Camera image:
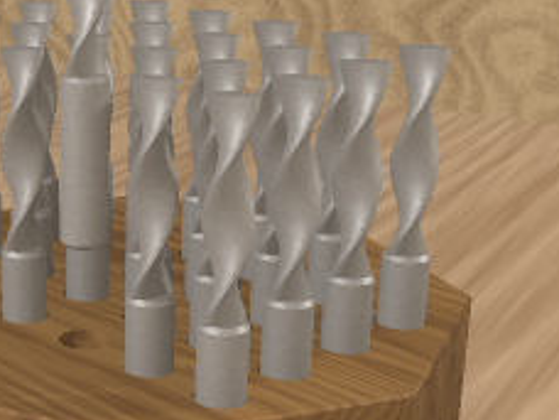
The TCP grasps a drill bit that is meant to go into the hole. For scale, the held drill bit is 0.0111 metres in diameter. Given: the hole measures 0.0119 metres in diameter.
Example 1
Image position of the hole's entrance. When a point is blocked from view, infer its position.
(84, 339)

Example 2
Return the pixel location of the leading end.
(84, 243)

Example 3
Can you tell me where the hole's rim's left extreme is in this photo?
(58, 339)

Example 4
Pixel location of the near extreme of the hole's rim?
(83, 349)

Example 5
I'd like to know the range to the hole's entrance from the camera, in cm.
33.9 cm

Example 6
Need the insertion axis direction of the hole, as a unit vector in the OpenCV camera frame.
[0.03, 0.93, 0.36]

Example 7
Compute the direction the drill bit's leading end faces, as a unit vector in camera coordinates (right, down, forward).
[0.03, 0.93, 0.36]

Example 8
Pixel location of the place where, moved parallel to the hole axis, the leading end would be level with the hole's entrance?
(84, 339)

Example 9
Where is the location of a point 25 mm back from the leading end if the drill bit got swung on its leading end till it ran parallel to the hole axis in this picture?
(84, 137)
